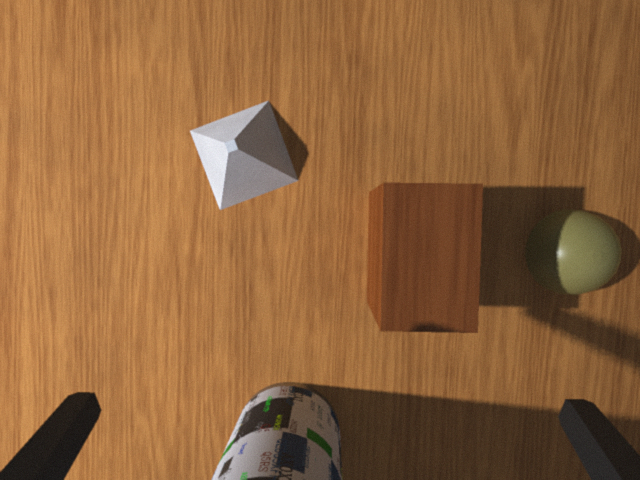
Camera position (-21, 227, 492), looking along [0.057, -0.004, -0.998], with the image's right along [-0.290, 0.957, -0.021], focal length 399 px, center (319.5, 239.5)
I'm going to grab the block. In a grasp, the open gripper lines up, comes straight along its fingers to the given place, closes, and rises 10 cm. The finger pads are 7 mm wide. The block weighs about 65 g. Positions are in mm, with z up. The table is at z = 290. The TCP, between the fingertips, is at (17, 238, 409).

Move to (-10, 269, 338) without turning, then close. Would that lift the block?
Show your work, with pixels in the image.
Open fingertips: (298, 275) and (553, 277)
Their height above the table: 48 mm
Way in: clear.
The fingers overlap it by 8 mm from their tips.
Width at the pads: 35 mm
Once gripped, the pads press on it head-on.
Weight: about 65 g
Center of mass: (415, 252)
The pads can hold that.
Answer: Yes.
